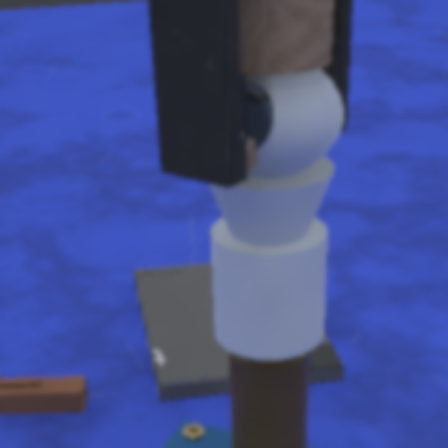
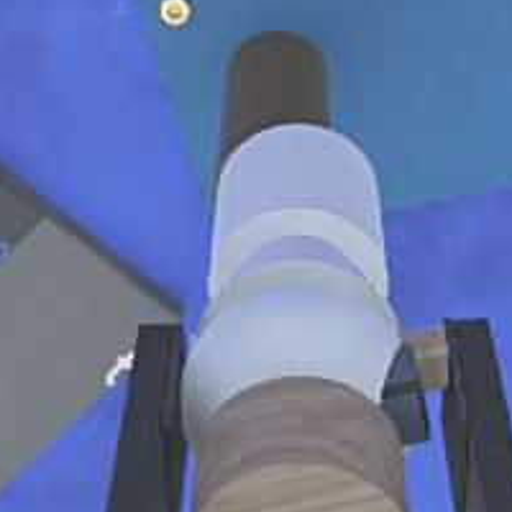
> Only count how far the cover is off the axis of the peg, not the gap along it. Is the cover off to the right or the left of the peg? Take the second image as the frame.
It's off to the right.
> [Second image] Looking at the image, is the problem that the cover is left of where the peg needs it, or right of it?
It's right of it.
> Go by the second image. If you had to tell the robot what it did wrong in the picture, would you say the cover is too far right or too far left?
I'd say it's too far right.
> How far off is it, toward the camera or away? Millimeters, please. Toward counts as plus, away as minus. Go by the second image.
+2.4 mm
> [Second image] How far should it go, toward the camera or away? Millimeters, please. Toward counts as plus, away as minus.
-2.4 mm
